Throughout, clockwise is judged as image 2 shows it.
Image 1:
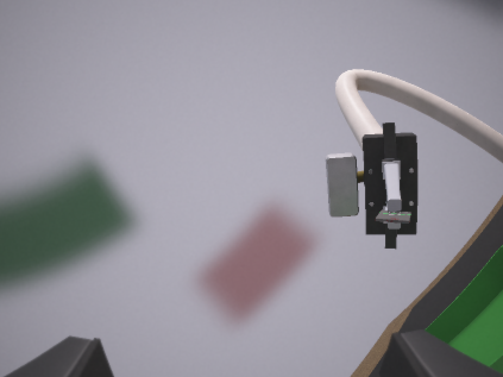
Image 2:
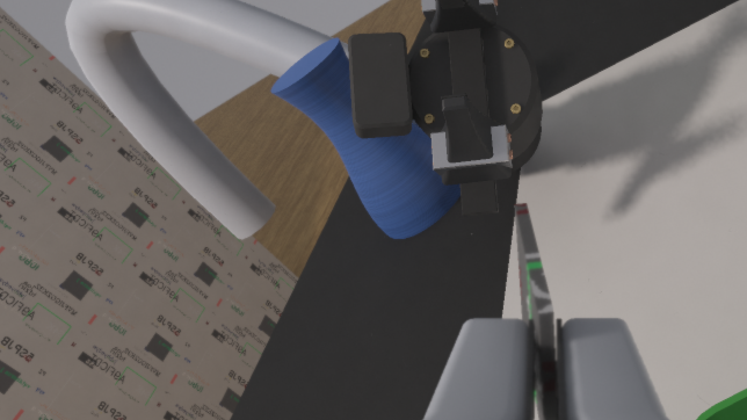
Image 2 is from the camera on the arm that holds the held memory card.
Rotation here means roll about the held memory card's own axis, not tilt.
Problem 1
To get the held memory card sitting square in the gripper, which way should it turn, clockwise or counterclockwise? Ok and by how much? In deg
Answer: 2 deg clockwise
